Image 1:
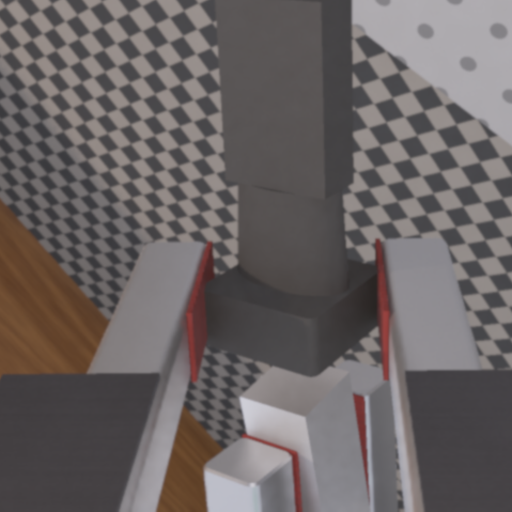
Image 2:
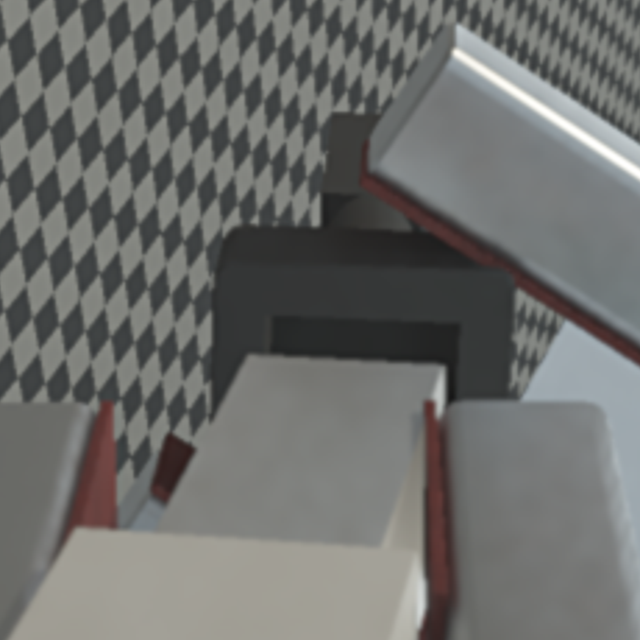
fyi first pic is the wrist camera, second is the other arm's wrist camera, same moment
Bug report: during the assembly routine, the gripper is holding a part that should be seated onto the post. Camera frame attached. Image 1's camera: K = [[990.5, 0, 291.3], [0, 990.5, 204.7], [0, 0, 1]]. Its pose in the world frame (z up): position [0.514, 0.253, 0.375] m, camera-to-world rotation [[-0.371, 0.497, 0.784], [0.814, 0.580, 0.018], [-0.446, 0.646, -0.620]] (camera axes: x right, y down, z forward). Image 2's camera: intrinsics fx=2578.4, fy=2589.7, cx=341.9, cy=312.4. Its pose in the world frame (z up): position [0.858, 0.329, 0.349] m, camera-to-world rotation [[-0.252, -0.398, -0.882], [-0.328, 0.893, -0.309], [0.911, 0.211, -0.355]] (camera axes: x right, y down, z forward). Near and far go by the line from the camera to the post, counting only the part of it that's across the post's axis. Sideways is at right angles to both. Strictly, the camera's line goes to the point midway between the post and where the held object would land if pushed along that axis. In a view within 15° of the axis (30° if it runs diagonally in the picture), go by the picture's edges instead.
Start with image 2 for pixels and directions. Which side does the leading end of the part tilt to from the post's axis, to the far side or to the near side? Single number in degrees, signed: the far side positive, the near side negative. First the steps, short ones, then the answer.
Leading end at x=359, y=411
50 mm back along its center line: x=372, y=241
If it were straight, that would be at x=437, y=218
The difference has a component of 44.5 px to the far side
At about 9.44 px/mm, that's 44.5 / 9.44 = 4.7 mm
Its rear end leans asin(4.7 / 50) = 5° that way, so its leading end points to the near side
=> -5

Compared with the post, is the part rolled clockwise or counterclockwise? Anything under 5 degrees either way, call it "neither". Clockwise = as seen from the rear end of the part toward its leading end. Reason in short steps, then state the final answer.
Across its leading end, its midline runs from x=209, y=404 to x=509, y=417
Matched to the post, that would run from x=209, y=409 to x=509, y=412
So it's rolled about 2° counterclockwise
=> neither

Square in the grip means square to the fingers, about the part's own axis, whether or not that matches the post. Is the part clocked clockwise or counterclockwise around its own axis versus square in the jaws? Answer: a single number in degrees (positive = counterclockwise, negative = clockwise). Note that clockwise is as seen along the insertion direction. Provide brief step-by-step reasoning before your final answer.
Across its leading end, its midline runs from x=209, y=404 to x=509, y=417
Square in the fingers, that would run from x=233, y=331 to x=483, y=490
So it's rolled about 31° clockwise
=> -31

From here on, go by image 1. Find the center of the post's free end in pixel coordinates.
x=294, y=384

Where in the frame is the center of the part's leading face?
x=294, y=333

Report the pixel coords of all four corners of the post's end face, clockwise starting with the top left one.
x=239, y=396, x=285, y=354, x=349, y=371, x=305, y=417

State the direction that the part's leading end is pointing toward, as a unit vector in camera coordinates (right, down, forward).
[0.03, 0.94, 0.35]

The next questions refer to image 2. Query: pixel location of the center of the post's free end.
x=345, y=451

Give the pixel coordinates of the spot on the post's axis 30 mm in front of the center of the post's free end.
x=400, y=315

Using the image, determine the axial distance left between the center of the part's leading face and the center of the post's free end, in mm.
11.4 mm

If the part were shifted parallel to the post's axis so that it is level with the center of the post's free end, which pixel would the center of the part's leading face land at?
x=336, y=467

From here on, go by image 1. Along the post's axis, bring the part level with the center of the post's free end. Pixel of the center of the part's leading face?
x=303, y=383
